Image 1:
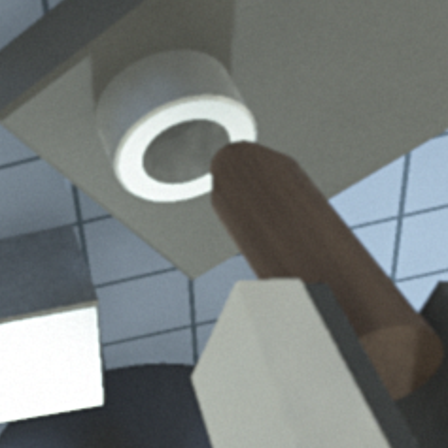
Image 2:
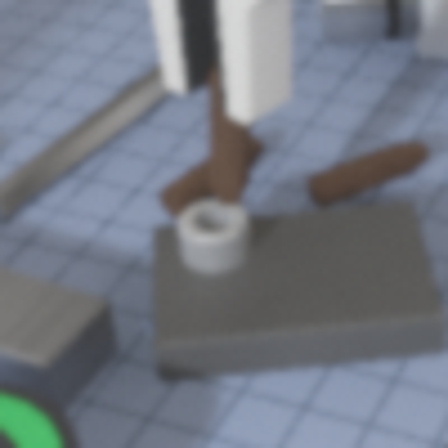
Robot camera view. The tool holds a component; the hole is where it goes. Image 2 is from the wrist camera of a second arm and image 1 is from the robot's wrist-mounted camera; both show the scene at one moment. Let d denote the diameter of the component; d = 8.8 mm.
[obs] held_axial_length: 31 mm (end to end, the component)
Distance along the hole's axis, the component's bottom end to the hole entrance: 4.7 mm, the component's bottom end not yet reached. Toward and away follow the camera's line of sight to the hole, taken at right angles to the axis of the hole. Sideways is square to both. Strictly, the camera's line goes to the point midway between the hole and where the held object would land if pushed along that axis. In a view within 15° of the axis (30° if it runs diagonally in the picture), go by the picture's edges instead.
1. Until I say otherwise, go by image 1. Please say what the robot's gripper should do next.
Tilt the component's rear end 4.4° to the left and 6.4° away from the viewer, pivoting on its leading end. Move the component 4 mm to the left. Then guide it straight in.
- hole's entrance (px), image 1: (185, 152)
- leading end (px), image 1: (236, 161)
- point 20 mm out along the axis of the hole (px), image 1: (251, 286)
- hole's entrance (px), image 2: (212, 219)
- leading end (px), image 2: (229, 201)
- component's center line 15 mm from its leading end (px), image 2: (230, 137)
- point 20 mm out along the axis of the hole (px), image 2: (204, 140)
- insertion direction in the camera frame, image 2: [0.04, 0.80, 0.60]
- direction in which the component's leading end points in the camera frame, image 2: [-0.05, 0.85, 0.52]
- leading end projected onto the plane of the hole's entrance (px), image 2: (231, 218)
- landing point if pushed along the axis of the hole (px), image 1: (221, 132)
